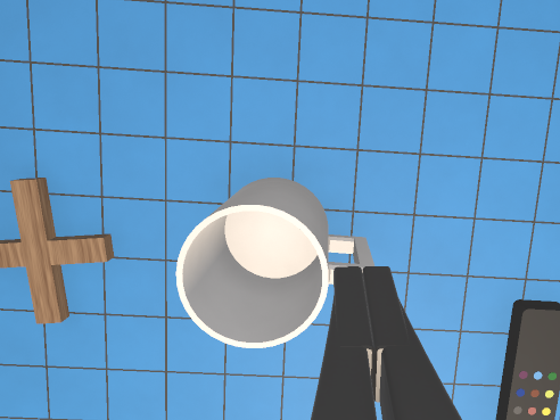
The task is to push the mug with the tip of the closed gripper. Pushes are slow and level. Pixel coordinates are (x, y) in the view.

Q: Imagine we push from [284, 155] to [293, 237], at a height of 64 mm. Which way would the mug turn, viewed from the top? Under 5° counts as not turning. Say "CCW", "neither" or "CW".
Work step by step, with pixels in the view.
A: In the view, it goes mostly down.
The center of mass is at [276, 247]. Projected to the push's height, it's at [271, 259].
The push's line passes right of the center of mass.
Pushing down, right of the center of mass, turns it clockwise.
Answer: CW
